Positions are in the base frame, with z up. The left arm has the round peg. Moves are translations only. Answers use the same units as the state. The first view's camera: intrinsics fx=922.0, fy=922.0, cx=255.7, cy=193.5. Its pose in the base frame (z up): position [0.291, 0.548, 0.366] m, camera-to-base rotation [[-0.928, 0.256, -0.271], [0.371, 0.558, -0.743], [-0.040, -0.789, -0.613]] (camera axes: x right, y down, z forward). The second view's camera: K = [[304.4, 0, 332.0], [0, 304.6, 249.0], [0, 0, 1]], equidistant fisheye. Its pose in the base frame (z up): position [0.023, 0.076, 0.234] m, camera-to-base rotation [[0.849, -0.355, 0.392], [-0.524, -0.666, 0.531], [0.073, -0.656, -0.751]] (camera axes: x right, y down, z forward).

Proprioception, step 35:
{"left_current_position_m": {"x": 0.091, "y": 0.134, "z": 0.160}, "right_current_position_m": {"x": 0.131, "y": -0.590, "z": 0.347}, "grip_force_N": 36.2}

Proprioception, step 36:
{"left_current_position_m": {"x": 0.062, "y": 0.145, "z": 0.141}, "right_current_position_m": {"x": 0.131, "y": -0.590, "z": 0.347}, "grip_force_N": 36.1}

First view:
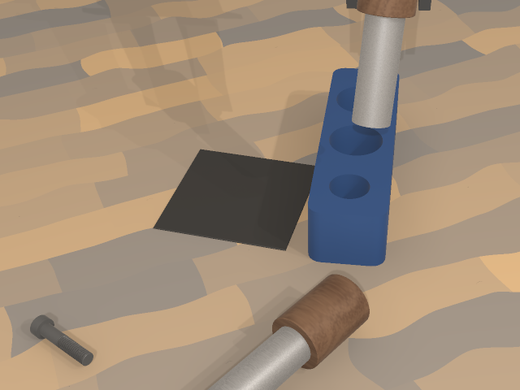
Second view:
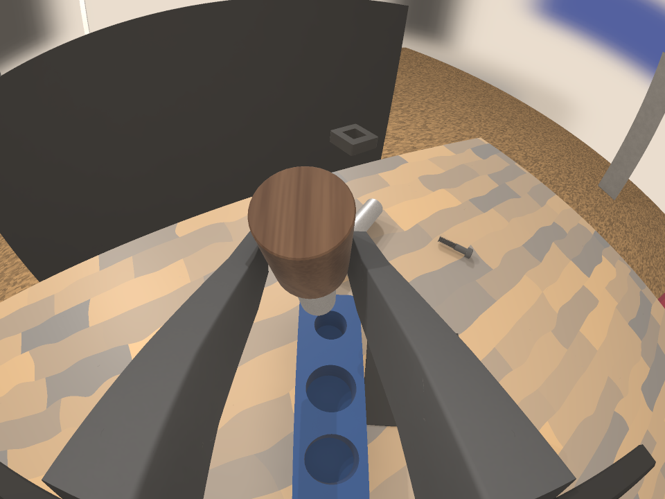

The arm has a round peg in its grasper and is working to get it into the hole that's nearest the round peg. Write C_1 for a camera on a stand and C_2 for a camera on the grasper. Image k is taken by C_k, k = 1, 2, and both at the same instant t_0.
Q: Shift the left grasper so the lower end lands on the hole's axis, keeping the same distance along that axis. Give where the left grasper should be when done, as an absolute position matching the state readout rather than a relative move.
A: {"x": 0.073, "y": 0.143, "z": 0.141}
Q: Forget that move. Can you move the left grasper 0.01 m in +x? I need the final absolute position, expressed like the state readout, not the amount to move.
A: {"x": 0.072, "y": 0.145, "z": 0.141}
